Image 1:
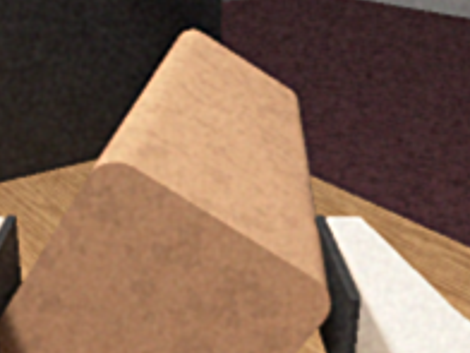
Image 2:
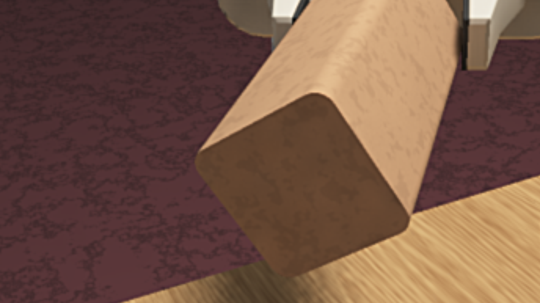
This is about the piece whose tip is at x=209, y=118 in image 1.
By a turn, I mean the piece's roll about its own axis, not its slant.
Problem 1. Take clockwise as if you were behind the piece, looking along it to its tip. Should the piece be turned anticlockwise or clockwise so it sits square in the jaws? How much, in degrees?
32 degrees anticlockwise
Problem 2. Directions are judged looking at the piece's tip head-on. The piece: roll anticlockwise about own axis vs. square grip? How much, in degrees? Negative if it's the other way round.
+32
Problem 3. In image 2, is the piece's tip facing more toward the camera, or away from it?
toward
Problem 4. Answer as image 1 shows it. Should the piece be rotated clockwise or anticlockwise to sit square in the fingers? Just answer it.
anticlockwise
